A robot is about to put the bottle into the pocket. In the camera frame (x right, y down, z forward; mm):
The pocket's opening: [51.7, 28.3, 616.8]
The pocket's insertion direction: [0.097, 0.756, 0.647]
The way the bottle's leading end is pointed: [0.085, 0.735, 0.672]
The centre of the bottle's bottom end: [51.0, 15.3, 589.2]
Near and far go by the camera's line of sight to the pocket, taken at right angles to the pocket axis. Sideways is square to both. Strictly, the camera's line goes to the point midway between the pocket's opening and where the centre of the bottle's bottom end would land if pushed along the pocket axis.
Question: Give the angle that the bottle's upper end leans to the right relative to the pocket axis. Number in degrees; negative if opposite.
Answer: 1
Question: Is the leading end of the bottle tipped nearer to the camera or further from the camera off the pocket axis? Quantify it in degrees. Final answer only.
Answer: further, 2°
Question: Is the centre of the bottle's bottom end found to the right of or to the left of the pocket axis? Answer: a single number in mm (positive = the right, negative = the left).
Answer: 2.3
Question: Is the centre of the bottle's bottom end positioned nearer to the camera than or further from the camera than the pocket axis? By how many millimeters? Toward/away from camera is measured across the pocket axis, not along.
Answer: nearer, 12.5 mm
